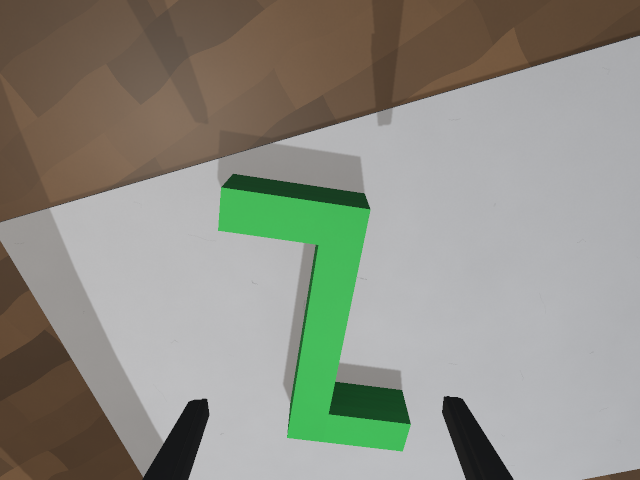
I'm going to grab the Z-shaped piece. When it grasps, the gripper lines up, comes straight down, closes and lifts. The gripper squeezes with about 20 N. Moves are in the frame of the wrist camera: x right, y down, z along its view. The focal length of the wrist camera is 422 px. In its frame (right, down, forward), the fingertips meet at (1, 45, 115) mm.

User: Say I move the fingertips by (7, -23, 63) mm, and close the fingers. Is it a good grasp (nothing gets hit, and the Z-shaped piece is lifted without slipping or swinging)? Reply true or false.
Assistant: false

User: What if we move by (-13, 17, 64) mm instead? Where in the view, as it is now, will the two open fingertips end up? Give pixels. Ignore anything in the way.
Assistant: (218, 386) and (368, 384)

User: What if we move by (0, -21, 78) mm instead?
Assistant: (253, 294) and (393, 292)

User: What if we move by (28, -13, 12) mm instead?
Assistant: (312, 346) and (524, 344)

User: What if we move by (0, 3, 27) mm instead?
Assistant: (229, 383) and (419, 381)

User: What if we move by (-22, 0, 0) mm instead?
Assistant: (127, 406) and (360, 403)

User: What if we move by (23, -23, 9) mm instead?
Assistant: (293, 316) and (511, 313)
